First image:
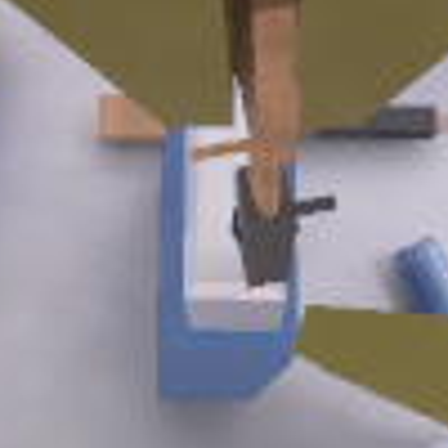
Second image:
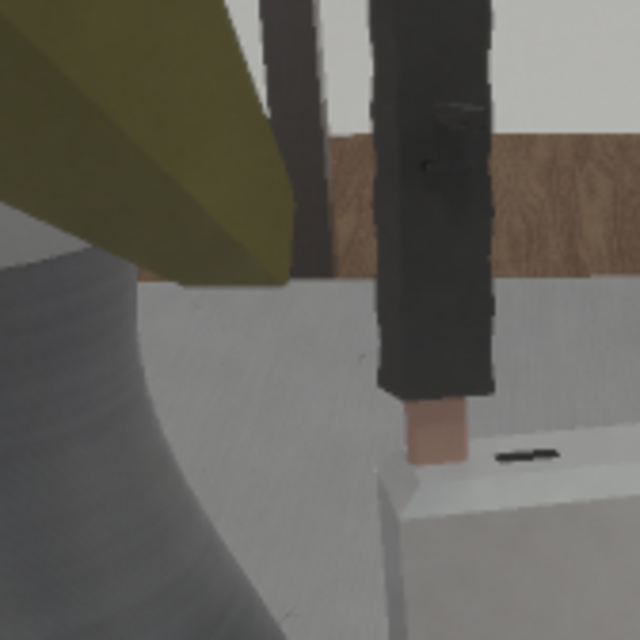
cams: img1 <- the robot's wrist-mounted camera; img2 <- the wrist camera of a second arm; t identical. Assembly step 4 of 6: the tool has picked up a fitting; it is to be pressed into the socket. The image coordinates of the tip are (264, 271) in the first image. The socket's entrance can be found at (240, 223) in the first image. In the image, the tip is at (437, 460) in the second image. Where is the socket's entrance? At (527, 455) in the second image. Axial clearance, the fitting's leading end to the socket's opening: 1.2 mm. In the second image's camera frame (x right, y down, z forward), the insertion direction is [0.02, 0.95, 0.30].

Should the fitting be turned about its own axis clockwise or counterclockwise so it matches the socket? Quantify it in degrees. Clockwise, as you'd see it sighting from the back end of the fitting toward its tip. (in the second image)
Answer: Can't tell exactly from this view: probably between 22° clockwise and 8° counterclockwise. A closer look or another angle would help.
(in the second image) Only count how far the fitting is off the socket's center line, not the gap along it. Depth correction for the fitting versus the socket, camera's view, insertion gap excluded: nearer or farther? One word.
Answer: farther
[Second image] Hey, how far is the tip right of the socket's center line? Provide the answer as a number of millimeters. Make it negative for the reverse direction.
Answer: -7
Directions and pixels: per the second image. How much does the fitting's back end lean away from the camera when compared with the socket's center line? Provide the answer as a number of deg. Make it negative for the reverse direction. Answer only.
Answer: 2
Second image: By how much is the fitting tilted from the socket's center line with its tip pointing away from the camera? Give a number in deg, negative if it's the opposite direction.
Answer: -2
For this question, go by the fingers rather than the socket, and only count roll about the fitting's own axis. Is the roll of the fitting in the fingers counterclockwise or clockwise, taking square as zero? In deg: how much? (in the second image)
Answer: Unclear from this view: probably between 8° clockwise and 22° counterclockwise. A closer look or another angle would help.
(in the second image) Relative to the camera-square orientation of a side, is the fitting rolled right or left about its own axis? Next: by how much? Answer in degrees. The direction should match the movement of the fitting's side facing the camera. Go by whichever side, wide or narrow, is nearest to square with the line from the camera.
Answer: Can't tell exactly from this view: somewhere between 4° left and 26° right. I'd look again from closer, or from another side.
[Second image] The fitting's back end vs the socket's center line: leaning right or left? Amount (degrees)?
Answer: right, 3°
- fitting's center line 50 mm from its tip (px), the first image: (264, 133)
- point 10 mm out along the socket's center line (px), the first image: (241, 204)
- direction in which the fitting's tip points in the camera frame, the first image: [0.00, 0.27, 0.96]
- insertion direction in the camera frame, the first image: [-0.02, 0.22, 0.98]
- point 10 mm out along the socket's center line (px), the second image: (520, 323)
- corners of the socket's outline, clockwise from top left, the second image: (491, 454), (555, 448), (562, 457), (497, 463)
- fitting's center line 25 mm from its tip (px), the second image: (431, 102)
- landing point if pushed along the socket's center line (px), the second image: (438, 476)
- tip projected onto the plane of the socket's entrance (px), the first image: (263, 273)
